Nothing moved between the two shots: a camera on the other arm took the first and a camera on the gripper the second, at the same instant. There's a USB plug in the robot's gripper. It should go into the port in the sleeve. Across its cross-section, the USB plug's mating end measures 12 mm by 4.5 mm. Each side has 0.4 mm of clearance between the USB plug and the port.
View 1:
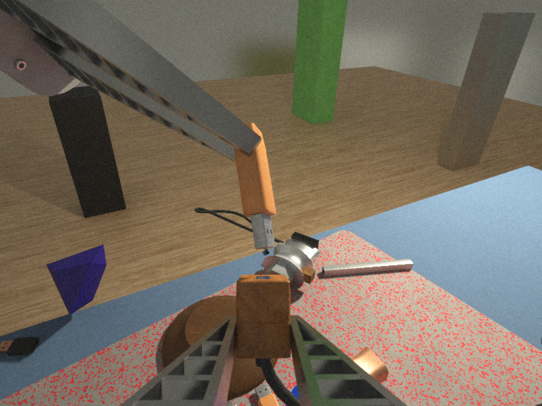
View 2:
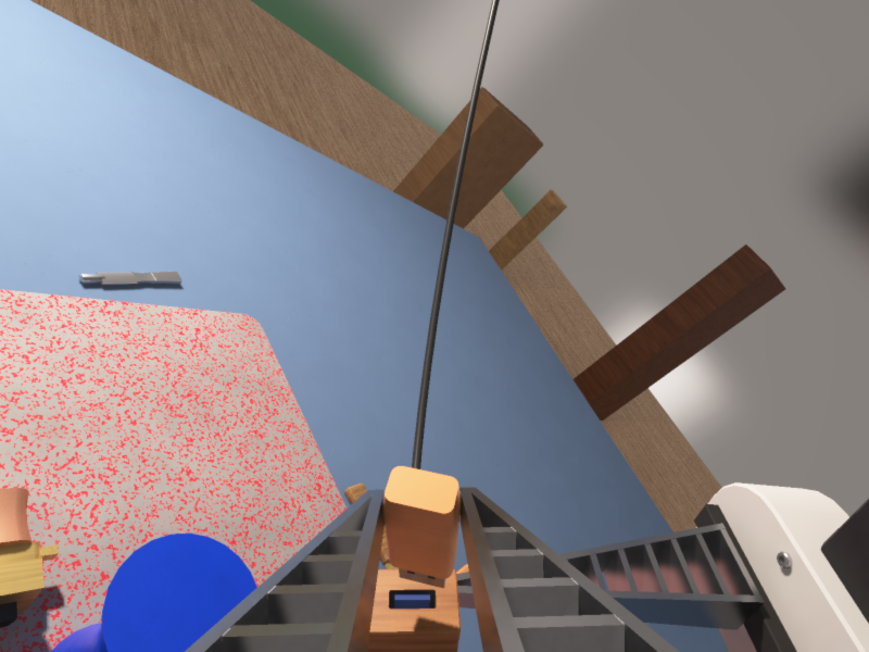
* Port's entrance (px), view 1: (263,277)
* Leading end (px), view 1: (265,248)
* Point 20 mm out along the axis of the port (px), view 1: (263,222)
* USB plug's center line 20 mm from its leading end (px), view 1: (257,193)
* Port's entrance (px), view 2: (412,599)
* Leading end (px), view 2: (423,574)
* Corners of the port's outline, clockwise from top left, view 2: (389,589), (435,589), (436,608), (388,609)
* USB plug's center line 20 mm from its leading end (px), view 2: (422,541)
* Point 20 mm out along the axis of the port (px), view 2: (414,557)
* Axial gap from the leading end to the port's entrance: 10.5 mm
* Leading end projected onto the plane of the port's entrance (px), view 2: (422,595)
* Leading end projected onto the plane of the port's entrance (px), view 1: (265,278)
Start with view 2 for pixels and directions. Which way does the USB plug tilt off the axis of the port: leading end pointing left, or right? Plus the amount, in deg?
2° right
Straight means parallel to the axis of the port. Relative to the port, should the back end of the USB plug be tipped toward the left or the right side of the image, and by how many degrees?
Toward the right side, 2 degrees
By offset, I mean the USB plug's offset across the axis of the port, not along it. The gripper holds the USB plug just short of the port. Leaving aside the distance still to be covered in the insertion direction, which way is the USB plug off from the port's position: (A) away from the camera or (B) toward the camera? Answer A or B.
A
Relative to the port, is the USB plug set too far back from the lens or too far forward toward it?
Too far back from the lens, 1.1 mm.
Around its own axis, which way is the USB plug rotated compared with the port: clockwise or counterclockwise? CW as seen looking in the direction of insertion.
Clockwise
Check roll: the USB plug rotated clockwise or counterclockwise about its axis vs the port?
Clockwise
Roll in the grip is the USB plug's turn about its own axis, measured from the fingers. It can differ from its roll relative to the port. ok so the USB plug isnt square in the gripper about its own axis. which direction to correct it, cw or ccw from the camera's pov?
ccw
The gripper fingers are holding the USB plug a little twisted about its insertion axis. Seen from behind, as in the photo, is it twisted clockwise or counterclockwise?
Clockwise
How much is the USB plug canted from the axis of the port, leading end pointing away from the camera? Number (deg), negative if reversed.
9
